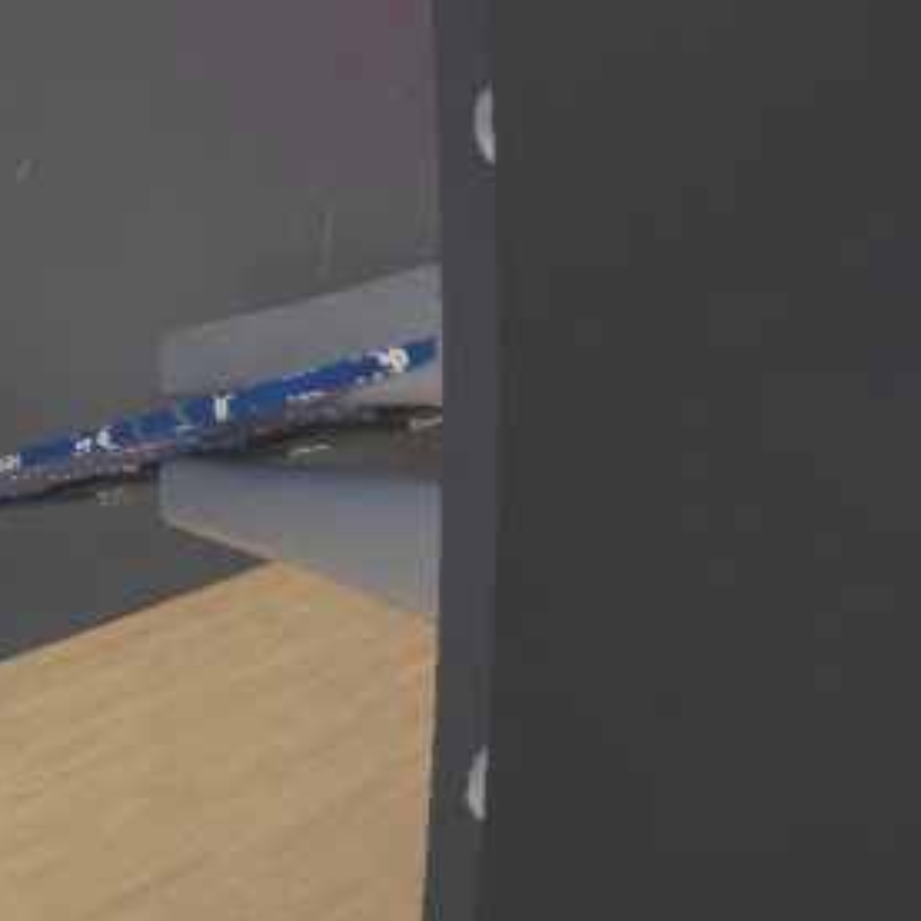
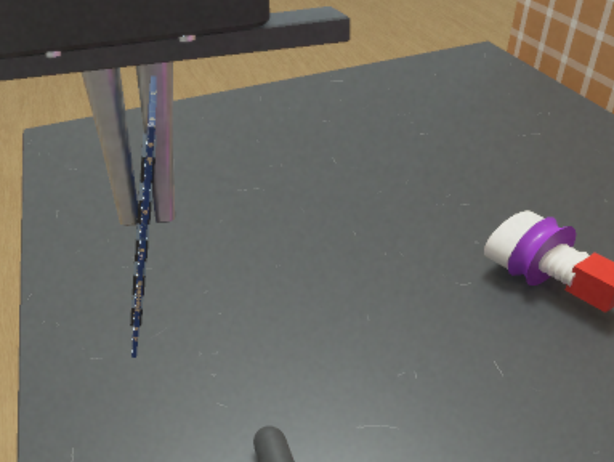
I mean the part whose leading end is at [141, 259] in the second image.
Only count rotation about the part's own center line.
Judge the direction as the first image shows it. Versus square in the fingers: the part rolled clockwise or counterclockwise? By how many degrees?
Counterclockwise, 11 degrees

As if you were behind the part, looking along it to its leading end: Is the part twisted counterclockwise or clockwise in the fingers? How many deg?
Counterclockwise, 11 degrees

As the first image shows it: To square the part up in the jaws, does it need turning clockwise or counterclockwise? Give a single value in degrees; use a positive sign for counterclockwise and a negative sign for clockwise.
-11
